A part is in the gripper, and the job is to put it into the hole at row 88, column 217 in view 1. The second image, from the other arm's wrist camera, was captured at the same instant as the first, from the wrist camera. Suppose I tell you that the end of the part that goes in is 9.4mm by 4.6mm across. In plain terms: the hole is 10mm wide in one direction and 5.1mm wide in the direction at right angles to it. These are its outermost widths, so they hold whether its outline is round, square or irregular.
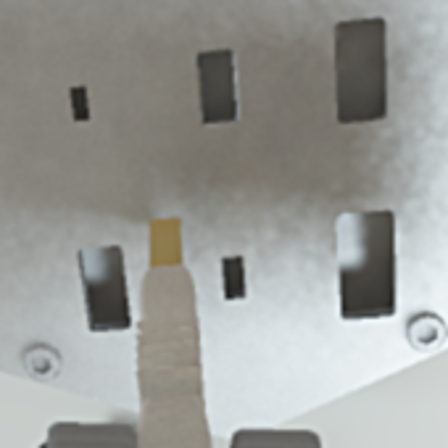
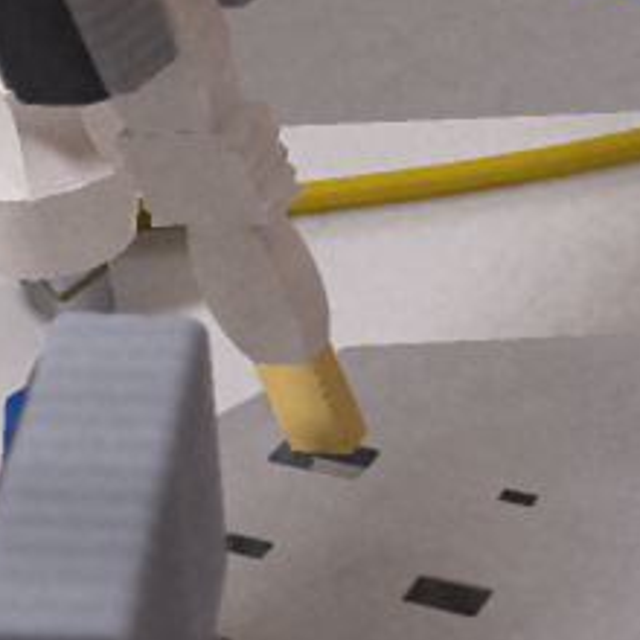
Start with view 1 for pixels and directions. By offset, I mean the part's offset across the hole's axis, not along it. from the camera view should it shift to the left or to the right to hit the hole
to the right
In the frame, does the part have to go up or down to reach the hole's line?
It has to go up in the frame.
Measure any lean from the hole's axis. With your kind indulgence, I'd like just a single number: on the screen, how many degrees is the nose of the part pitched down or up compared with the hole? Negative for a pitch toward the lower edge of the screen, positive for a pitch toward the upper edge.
+11°
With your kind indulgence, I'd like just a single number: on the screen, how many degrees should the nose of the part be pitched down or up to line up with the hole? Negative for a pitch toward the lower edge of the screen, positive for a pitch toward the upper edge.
-11°
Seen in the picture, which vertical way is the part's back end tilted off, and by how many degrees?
Down, 11°
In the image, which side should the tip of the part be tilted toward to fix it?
Right
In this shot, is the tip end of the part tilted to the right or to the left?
It's tilted to the left.
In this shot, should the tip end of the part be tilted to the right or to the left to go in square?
It should be tilted to the right.
